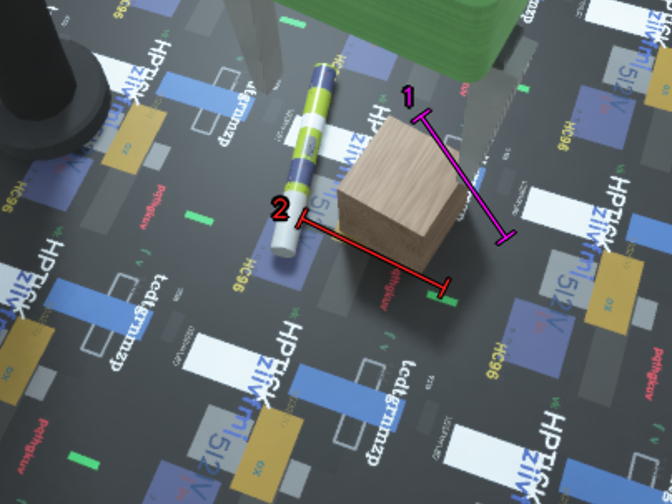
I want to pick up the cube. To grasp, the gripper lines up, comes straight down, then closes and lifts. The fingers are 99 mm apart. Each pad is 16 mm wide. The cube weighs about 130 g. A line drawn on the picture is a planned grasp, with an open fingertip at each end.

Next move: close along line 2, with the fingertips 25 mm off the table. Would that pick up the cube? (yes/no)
no
